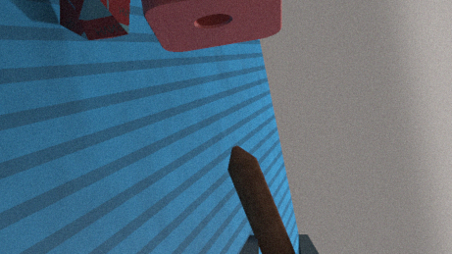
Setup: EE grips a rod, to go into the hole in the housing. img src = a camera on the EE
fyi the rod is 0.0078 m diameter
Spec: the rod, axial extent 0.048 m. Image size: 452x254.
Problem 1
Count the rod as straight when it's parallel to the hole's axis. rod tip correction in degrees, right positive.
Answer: 12.4
